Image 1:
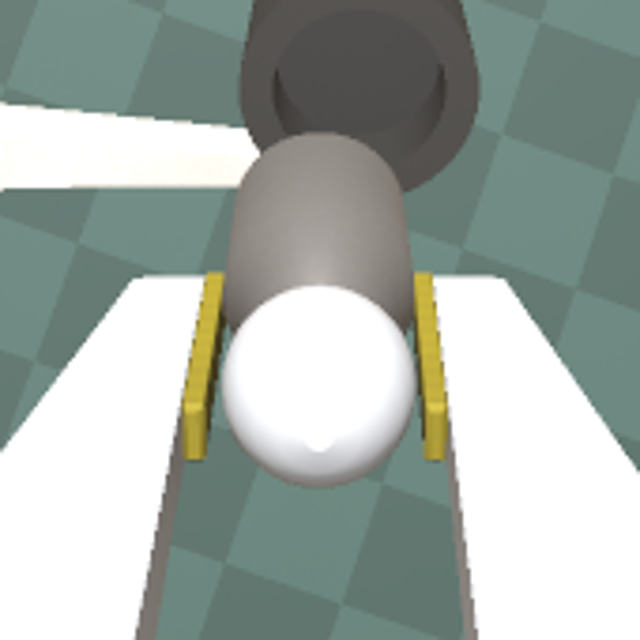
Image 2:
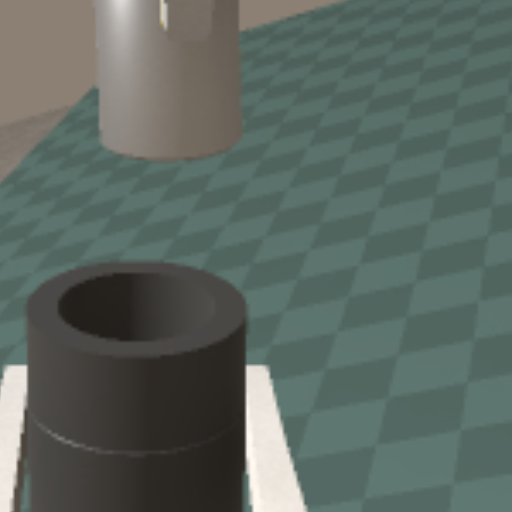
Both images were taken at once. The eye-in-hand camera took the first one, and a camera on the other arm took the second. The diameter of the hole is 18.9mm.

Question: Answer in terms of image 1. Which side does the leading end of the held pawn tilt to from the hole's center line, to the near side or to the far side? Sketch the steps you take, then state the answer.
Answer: If it were straight, the held pawn would be seen about 26° from end-on
It's seen about 24° from end-on
Its back end leans 26 - 24 = 2° to the near side, so its leading end points to the far side
So: far side
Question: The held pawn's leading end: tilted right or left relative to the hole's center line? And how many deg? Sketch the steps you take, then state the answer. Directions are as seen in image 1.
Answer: Leading end at (319, 210)
30 mm back along its center line: (319, 371)
If it were straight, that would be at (313, 384)
The difference has a component of 6.0 px right
At about 13.19 px/mm, that's 6.0 / 13.19 = 0.5 mm
Its back end leans asin(0.5 / 30) = 1° that way, so its leading end points left
So: left, 1 degree
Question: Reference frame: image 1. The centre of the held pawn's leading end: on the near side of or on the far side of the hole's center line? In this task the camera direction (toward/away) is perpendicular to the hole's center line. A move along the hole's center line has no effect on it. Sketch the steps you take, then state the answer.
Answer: Image 1: leading end at (319, 210), hole at (359, 91)
Image 2: leading end at (171, 140), hole at (136, 304)
Let g be the gap along the axis, d the offset away from image 1's camera, and s the offset to the right in image 1
s ≈ -4.0 mm
In image 1 it looks 11.2 mm out along the axis: 0.36 g + 0.93 d + 0.03 s = 11.2
In image 2 it looks 18.0 mm out along the axis: 0.91 g + 0.01 d + 0.42 s = 18.0
Solving: g = 21.6 mm, d = 3.8 mm
So: far side
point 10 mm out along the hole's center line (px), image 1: (360, 126)
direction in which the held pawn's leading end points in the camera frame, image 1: [-0.02, -0.24, 0.97]
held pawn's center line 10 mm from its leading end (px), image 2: (168, 54)
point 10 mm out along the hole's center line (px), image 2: (136, 224)
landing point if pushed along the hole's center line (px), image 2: (170, 319)
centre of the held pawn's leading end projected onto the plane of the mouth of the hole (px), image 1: (322, 123)
